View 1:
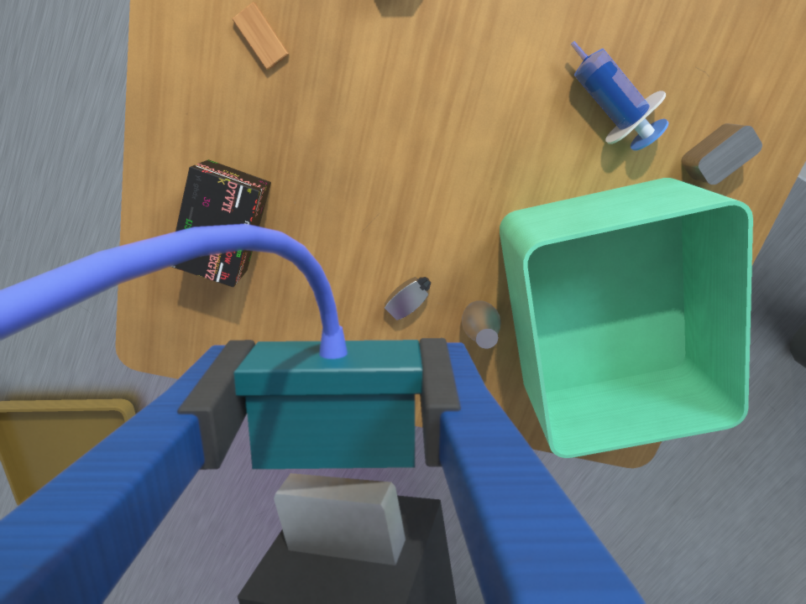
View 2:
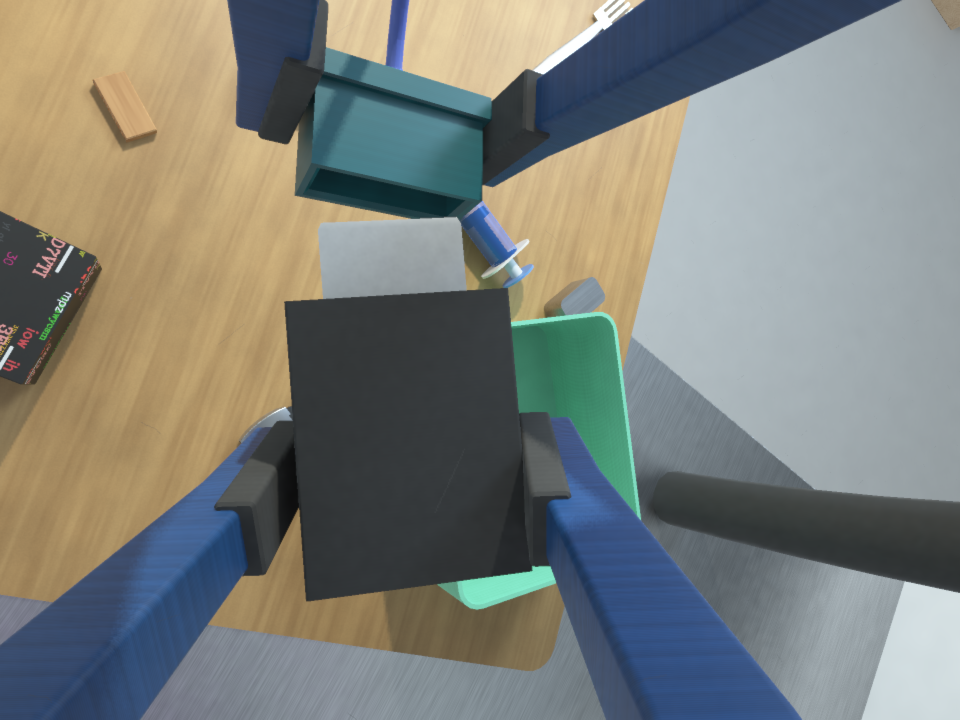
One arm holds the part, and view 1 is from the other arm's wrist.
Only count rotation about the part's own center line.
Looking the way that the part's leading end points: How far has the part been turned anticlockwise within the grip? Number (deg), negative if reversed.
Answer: -9.5
